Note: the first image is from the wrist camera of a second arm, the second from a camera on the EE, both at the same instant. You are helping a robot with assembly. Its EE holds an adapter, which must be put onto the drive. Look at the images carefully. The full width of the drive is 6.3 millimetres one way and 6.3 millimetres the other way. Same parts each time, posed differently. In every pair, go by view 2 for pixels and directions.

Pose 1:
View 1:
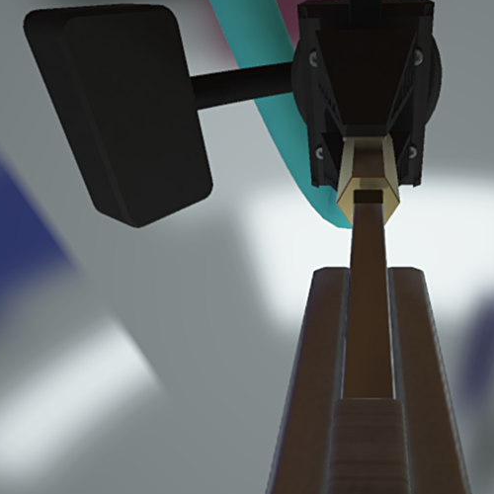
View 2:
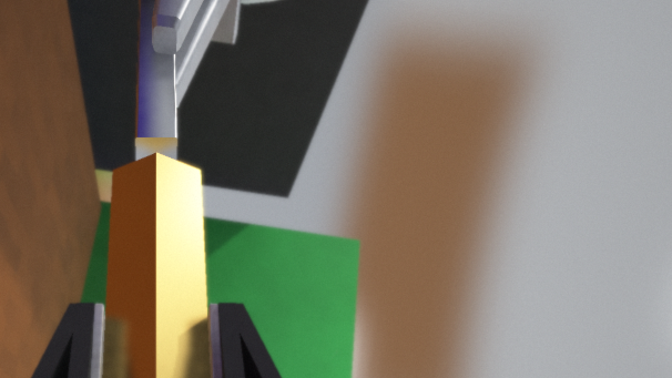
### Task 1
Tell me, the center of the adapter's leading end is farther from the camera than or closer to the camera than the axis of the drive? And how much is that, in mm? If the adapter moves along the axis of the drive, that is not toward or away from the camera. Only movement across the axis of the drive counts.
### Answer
0 mm
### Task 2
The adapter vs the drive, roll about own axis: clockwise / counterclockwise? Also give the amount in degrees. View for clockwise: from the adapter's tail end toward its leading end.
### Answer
0 degrees
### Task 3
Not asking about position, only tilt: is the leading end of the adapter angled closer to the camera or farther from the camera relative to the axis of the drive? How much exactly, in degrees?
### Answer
0 degrees
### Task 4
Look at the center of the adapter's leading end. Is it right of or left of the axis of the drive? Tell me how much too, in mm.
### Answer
0 mm
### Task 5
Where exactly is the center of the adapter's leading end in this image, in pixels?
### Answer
(156, 185)
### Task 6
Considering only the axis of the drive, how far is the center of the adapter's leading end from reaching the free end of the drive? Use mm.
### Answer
7 mm

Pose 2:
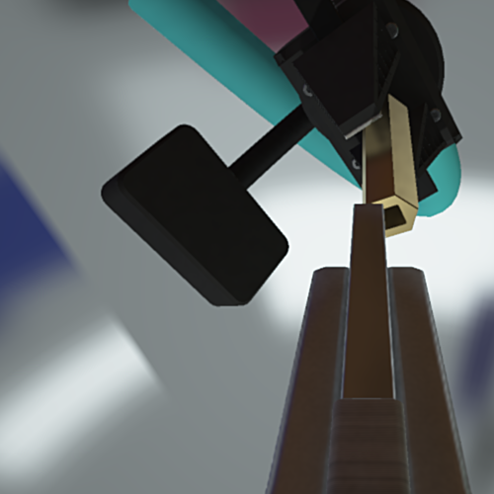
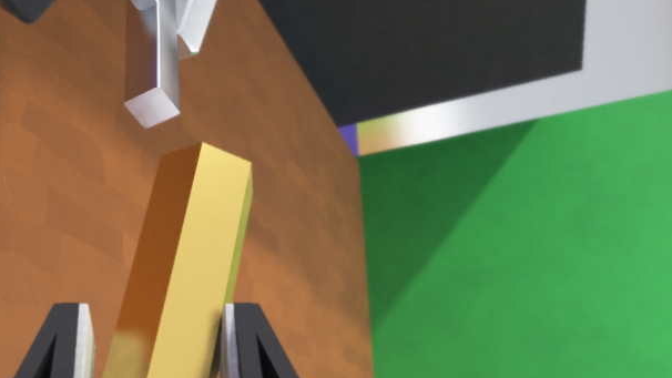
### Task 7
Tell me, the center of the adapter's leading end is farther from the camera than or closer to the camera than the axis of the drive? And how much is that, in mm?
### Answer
2 mm farther
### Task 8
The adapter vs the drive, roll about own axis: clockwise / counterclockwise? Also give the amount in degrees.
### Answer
23 degrees clockwise
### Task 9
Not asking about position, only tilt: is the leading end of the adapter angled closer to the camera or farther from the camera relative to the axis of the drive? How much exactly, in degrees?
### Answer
7 degrees closer
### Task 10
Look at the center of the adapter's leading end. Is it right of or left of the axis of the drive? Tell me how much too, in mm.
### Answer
8 mm right
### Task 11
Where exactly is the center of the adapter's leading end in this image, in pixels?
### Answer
(208, 172)
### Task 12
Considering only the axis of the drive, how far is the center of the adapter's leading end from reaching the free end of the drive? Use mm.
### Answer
12 mm

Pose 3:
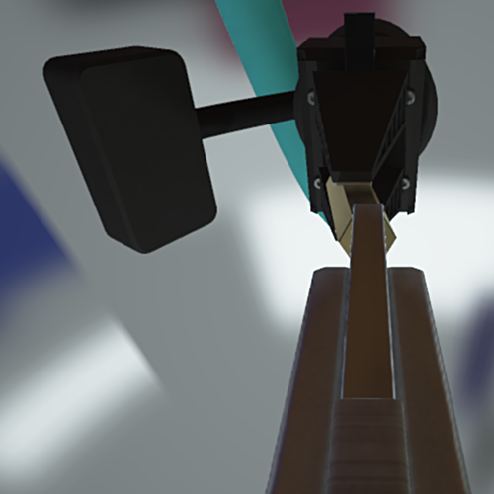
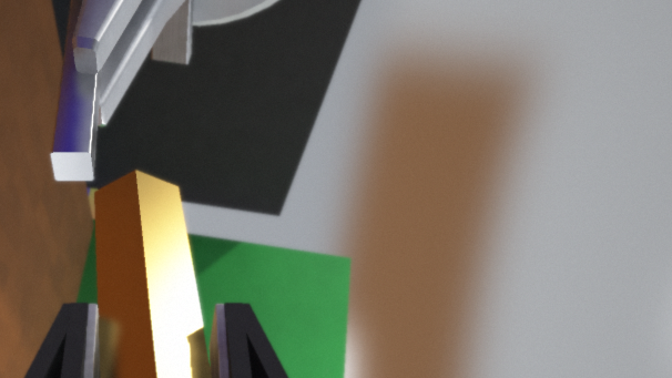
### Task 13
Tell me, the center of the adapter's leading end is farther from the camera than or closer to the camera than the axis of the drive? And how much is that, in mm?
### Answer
1 mm closer
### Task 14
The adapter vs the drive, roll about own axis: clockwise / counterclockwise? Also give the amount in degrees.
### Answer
0 degrees
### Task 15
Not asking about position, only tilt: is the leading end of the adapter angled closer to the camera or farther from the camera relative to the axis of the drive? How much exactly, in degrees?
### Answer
9 degrees farther
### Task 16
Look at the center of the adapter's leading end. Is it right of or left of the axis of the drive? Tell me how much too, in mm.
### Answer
10 mm right
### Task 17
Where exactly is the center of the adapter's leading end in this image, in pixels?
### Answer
(137, 206)
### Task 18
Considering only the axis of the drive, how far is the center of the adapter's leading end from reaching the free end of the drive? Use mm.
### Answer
8 mm
